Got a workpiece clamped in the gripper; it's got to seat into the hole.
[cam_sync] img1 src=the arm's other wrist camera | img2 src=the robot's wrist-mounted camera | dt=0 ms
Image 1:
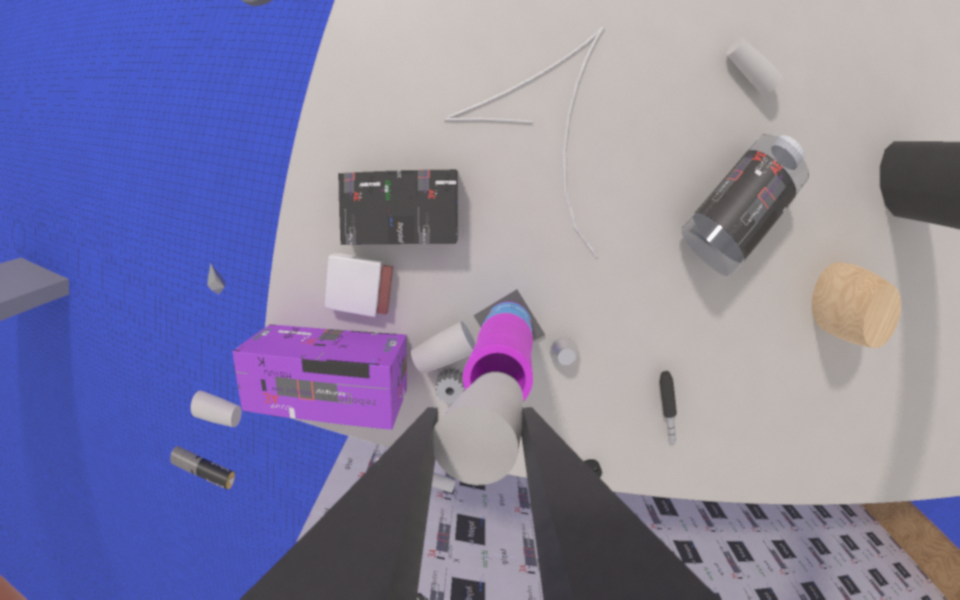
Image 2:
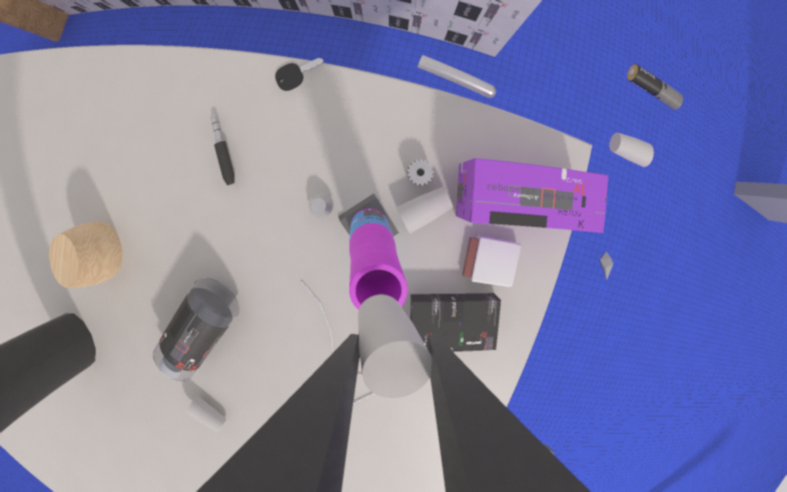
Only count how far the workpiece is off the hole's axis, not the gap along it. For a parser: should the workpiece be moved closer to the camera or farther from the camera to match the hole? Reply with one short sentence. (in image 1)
It should be moved farther from the camera.

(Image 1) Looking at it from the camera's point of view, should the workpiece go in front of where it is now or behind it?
behind

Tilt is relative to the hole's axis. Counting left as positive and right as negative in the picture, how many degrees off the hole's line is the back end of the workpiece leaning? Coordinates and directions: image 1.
5°

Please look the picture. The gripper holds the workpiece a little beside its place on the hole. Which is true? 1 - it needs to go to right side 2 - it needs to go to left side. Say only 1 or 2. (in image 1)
2
